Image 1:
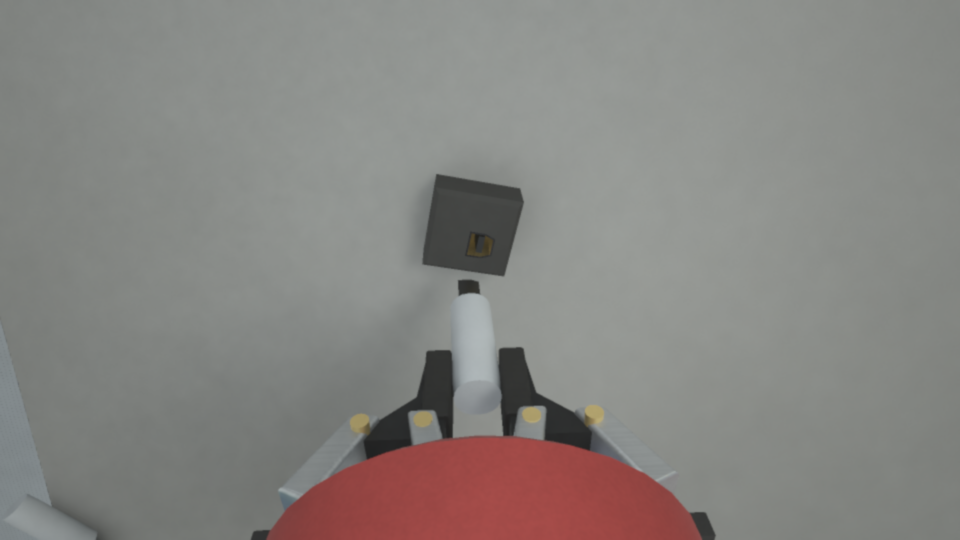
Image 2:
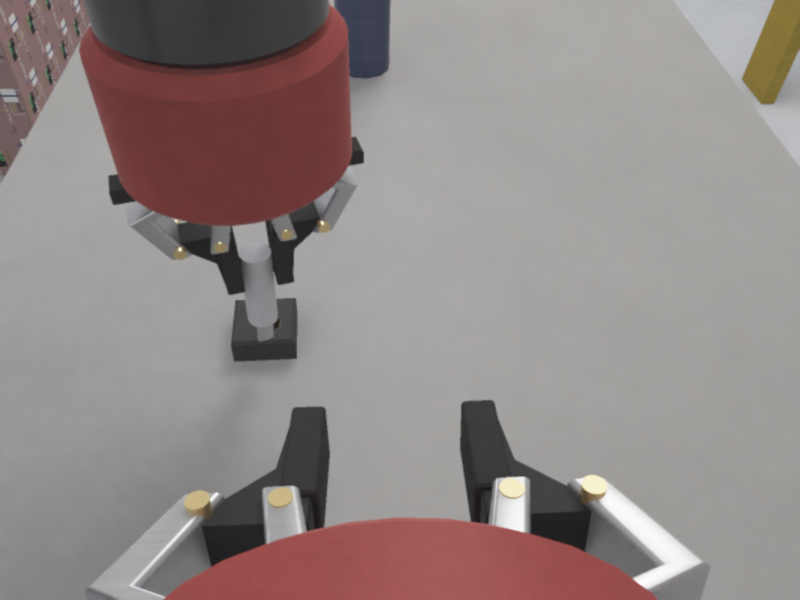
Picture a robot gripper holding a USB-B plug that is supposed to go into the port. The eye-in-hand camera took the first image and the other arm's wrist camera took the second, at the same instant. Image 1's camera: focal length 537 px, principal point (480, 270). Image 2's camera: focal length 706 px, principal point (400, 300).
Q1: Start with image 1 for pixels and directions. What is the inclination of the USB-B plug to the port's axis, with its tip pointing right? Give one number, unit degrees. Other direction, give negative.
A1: -1
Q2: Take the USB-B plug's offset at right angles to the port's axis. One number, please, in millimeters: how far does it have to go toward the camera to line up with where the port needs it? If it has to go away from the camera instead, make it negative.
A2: +12 mm
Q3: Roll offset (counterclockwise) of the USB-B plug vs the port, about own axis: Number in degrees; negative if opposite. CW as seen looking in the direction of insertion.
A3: 13
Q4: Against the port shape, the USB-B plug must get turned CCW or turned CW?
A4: CW
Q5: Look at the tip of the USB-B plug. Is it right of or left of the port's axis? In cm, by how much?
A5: Left, 0.5 cm
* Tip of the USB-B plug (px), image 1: (468, 288)
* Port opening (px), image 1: (480, 245)
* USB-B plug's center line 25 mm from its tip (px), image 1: (472, 334)
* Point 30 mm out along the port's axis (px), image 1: (485, 294)
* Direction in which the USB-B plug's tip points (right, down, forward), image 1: [-0.07, -0.54, 0.84]
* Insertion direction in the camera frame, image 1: [-0.05, -0.52, 0.85]
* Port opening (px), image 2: (271, 323)
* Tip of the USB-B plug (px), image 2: (264, 334)
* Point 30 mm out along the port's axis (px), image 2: (265, 279)
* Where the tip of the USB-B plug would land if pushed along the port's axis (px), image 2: (266, 344)
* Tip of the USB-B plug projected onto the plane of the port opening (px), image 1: (468, 277)
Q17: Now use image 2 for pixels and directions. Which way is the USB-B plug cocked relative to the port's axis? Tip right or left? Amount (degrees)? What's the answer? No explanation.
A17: Left, 1°
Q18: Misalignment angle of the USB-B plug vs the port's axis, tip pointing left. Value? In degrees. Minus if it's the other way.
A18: 1
